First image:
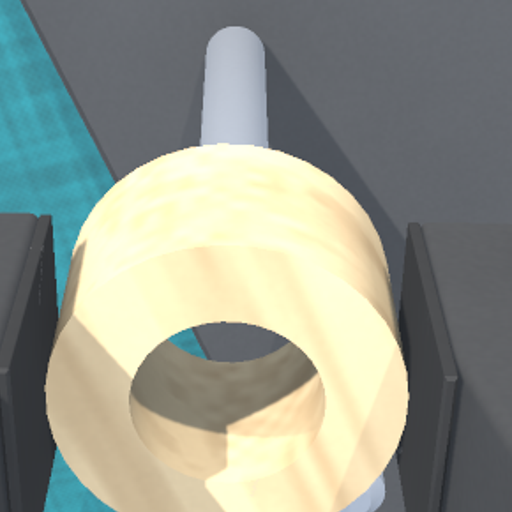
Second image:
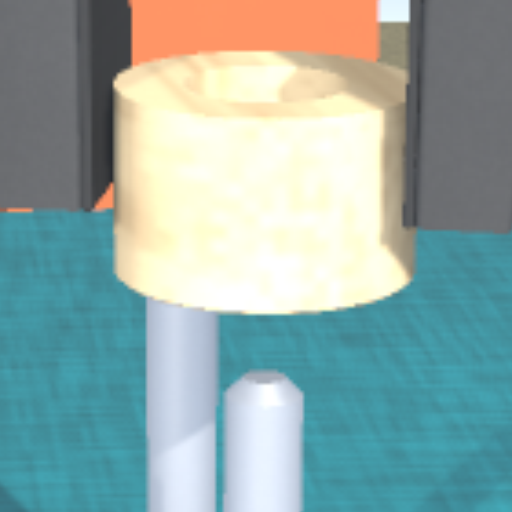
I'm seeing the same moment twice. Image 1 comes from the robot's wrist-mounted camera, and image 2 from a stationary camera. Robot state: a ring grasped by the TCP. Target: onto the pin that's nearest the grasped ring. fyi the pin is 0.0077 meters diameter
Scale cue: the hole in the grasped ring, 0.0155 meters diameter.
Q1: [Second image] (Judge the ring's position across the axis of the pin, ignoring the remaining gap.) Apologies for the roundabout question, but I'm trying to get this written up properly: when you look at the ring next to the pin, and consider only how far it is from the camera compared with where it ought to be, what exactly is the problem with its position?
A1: It's too close to the camera
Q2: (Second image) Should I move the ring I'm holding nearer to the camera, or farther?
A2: I should move it farther.
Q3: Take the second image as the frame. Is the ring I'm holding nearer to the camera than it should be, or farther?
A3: It's nearer than it should be.
